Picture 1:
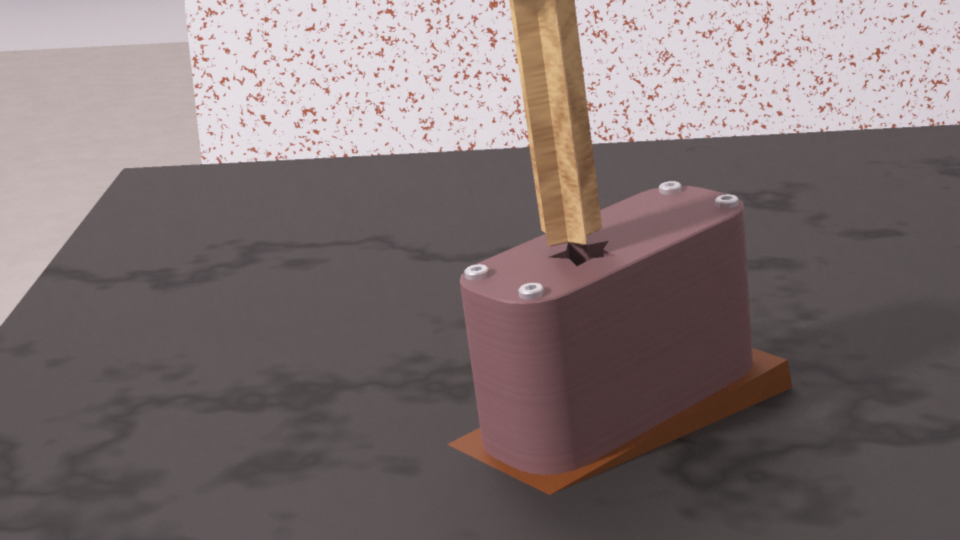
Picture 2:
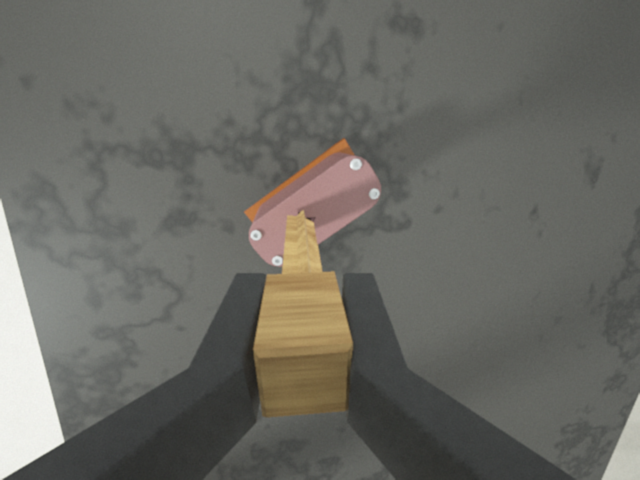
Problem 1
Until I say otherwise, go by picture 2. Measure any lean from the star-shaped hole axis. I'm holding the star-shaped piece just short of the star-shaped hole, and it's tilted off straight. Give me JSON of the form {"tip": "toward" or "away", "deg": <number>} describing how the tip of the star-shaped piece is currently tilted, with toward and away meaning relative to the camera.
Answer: {"tip": "toward", "deg": 3}

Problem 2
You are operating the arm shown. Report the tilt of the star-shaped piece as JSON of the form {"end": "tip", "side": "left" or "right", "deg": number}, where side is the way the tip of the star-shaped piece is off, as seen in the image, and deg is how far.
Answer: {"end": "tip", "side": "right", "deg": 2}

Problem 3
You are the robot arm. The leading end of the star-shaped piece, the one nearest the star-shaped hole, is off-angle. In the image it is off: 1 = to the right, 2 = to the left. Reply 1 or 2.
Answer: 1

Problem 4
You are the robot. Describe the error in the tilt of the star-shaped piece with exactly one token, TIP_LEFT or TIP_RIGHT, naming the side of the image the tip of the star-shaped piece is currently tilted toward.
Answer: TIP_RIGHT

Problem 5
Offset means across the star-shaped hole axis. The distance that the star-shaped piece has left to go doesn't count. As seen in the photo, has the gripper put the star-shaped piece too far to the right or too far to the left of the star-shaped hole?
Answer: It has put it too far to the left.

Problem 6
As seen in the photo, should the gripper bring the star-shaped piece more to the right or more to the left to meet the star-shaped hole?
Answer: It should bring it more to the right.

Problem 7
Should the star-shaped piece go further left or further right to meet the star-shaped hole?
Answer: right

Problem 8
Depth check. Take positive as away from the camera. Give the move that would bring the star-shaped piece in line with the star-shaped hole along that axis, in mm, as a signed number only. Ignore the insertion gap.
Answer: +2.7

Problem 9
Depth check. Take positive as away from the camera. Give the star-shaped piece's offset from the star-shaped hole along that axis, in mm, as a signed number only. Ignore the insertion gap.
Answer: -2.7

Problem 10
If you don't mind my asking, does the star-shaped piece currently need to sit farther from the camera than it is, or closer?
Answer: farther
